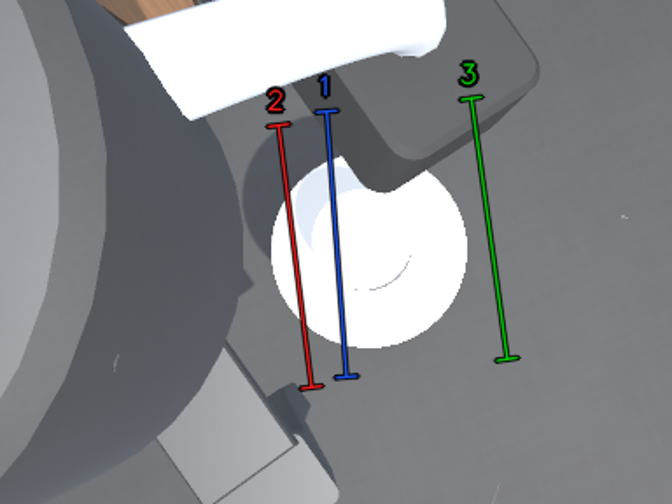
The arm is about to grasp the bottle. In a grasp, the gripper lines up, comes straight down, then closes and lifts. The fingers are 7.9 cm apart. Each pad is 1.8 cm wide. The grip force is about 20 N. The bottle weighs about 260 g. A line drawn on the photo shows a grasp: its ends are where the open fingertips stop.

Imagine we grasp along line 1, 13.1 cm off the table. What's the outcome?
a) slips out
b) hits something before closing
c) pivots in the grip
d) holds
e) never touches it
d
